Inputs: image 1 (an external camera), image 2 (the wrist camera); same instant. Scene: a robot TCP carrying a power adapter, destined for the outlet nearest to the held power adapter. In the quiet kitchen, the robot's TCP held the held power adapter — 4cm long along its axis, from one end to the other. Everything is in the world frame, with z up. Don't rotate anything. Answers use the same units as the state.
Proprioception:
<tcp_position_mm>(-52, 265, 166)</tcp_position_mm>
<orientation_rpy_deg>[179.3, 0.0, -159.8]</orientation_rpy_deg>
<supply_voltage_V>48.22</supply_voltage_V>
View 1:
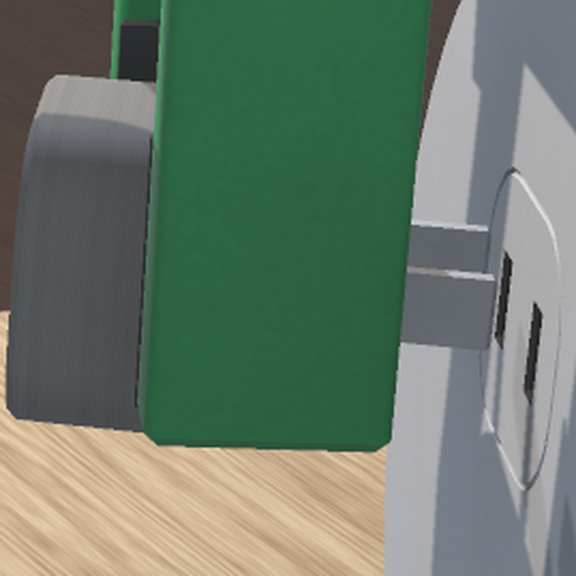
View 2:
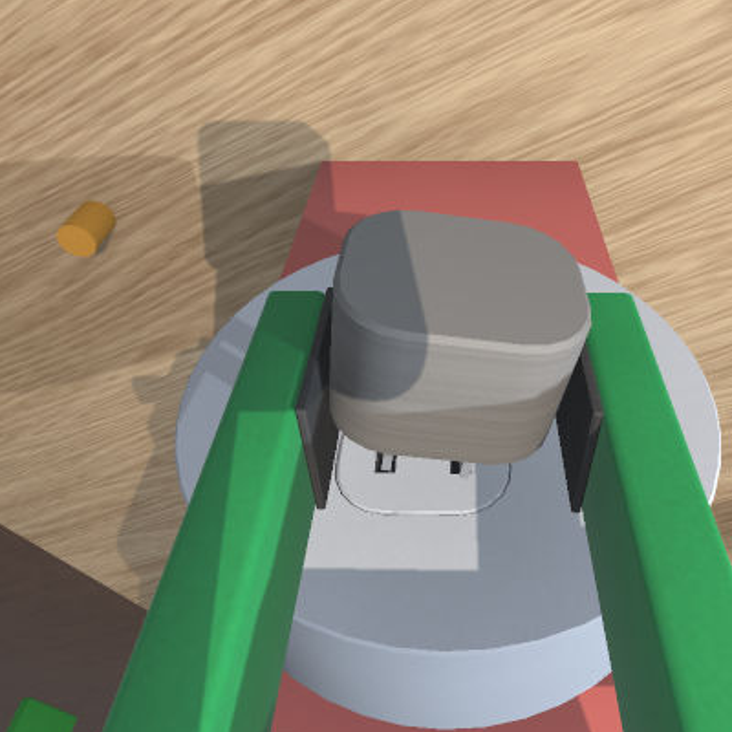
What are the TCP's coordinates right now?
(-52, 265, 166)
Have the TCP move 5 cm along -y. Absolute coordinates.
(-52, 215, 166)
